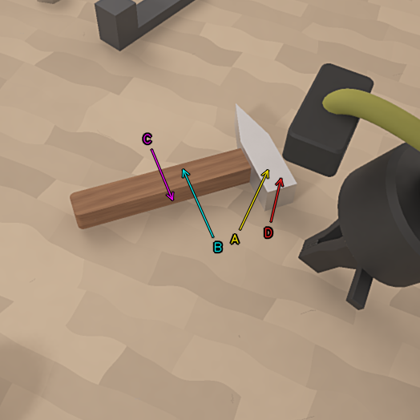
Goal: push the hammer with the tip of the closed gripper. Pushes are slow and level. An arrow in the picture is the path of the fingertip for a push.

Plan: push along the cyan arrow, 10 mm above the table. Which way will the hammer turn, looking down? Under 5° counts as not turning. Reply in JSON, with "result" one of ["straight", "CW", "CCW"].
{"result": "CW"}
